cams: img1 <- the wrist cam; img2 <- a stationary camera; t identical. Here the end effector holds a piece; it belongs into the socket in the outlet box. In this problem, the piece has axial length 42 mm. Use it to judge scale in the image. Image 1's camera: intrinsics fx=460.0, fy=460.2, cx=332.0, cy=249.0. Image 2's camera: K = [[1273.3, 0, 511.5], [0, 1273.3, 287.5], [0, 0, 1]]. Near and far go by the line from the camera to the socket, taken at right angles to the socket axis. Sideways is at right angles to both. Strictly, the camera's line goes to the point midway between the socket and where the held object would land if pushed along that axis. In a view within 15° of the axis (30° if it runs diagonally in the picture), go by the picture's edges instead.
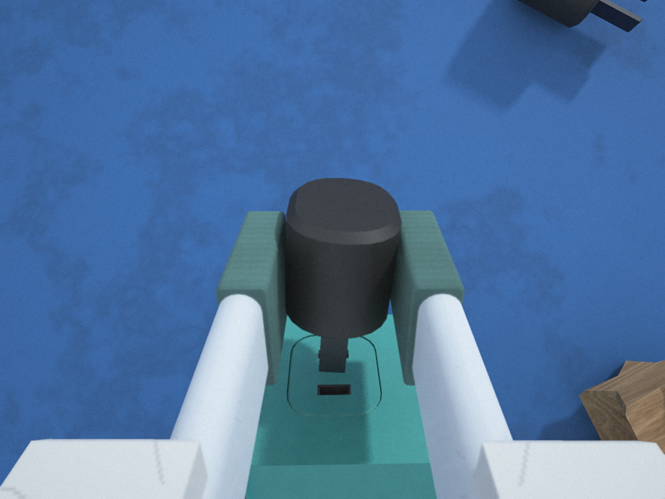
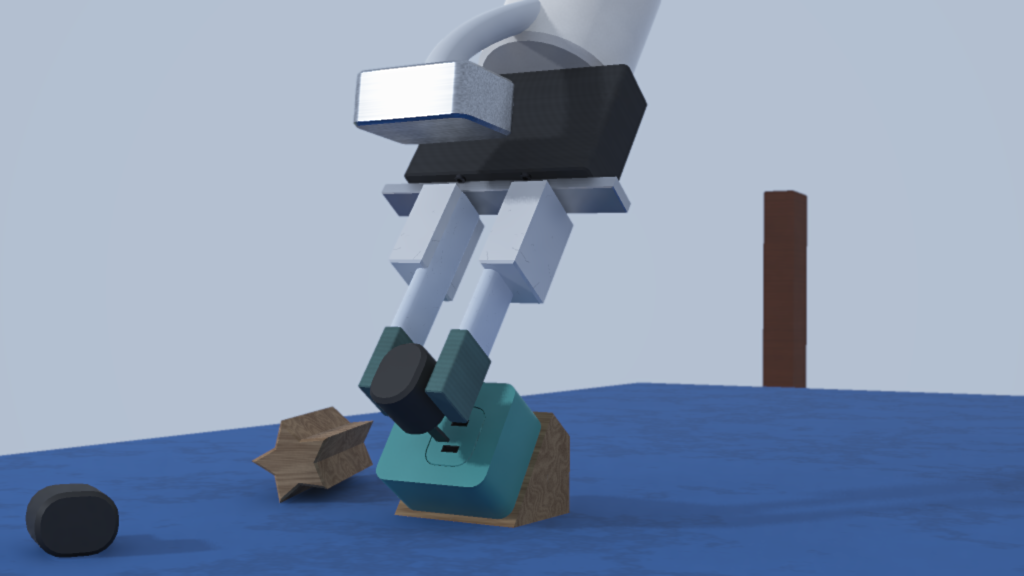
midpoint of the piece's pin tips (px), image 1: [332, 352]
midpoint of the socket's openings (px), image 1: [333, 371]
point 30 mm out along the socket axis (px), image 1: [332, 274]
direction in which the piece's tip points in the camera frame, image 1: [-0.06, 0.86, 0.51]
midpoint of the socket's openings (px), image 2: [455, 435]
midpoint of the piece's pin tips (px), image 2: [449, 427]
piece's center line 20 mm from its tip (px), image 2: [424, 401]
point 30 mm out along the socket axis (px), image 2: [422, 397]
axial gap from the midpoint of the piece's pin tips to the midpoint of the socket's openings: 6.4 mm
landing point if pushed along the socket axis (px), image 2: [455, 435]
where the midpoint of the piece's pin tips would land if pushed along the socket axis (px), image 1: [332, 371]

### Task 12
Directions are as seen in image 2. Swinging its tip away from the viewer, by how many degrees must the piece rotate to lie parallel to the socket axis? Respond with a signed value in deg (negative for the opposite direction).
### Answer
4

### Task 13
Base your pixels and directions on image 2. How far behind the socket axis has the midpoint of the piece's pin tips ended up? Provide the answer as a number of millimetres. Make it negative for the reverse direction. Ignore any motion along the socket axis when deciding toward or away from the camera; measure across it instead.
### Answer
-0.3

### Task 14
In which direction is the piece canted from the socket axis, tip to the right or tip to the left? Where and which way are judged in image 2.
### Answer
right

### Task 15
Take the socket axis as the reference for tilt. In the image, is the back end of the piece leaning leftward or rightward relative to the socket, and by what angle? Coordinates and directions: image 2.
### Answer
Leftward, 2°
